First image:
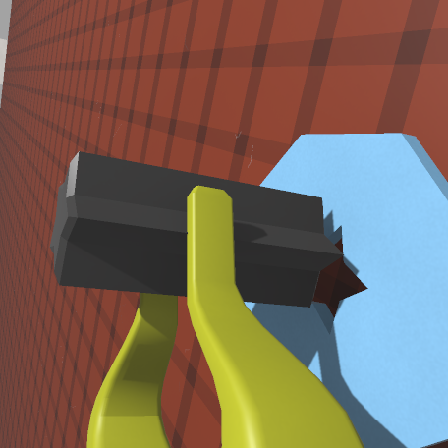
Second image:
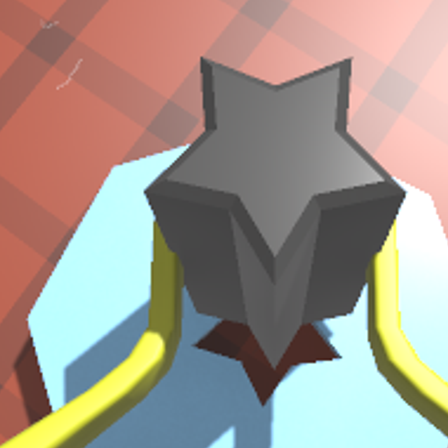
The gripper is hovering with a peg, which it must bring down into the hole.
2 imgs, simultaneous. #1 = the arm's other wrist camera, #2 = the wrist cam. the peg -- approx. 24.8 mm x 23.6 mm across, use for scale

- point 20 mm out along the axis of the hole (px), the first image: (252, 274)

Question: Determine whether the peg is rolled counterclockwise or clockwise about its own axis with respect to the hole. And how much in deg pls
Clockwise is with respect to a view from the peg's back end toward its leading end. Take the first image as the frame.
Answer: 4° counterclockwise

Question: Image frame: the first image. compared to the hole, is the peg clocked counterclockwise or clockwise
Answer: counterclockwise
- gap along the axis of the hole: 3 mm
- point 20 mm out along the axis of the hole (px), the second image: (276, 314)
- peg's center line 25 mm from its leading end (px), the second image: (275, 247)
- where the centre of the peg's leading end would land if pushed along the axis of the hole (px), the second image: (273, 294)
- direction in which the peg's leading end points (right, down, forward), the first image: [0.92, 0.15, 0.35]

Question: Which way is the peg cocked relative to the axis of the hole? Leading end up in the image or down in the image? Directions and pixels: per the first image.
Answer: down

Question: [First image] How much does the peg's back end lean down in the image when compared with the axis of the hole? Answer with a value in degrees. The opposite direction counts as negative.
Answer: -4
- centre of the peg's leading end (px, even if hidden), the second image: (274, 291)
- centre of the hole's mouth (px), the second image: (269, 328)
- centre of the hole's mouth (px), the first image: (322, 276)

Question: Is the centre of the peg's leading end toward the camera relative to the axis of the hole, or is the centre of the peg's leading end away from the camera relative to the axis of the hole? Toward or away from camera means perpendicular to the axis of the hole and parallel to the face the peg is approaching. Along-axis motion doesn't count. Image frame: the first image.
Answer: away
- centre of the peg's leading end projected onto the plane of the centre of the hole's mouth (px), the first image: (320, 252)
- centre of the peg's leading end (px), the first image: (309, 251)
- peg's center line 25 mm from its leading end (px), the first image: (213, 238)

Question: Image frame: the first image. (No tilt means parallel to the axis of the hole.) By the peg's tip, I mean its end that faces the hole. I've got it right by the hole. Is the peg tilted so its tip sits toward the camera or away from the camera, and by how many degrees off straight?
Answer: Tip toward the camera, 4°
